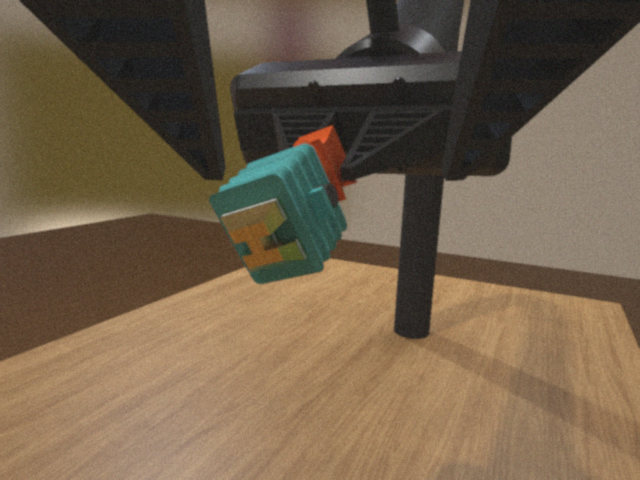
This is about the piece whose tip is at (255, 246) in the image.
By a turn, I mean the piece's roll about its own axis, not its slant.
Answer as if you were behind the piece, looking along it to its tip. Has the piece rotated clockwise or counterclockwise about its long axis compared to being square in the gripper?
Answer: Clockwise

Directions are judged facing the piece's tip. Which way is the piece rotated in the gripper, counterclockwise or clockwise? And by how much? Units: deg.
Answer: Counterclockwise, 19 degrees

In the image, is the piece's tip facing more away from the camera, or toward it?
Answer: Toward
